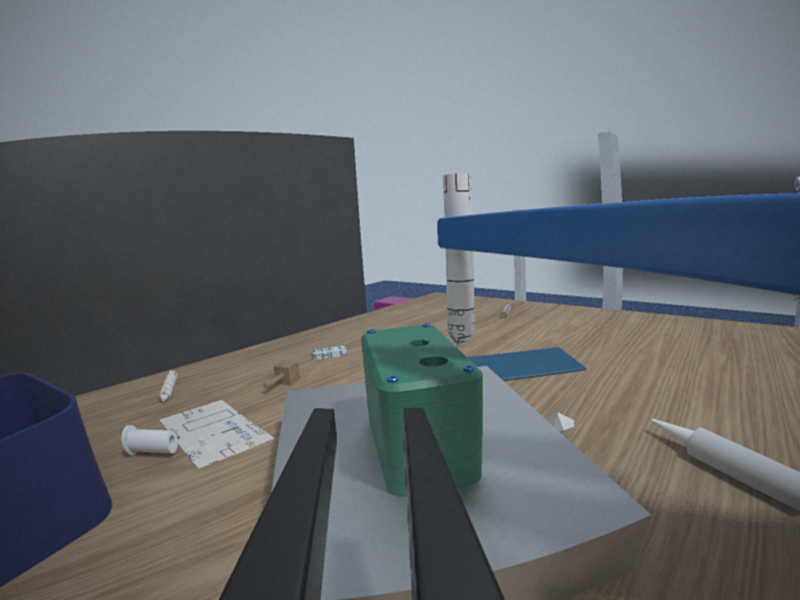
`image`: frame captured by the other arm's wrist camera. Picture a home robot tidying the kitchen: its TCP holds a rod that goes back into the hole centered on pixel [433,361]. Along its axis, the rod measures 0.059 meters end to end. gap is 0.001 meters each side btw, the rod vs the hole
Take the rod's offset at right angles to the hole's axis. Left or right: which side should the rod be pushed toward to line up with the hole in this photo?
left

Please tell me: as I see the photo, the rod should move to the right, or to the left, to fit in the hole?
To the left

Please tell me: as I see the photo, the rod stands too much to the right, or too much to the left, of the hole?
Too much to the right

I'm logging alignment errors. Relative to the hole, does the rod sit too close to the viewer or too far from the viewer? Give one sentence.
It sits too close to the viewer.

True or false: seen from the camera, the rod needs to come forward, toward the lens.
False
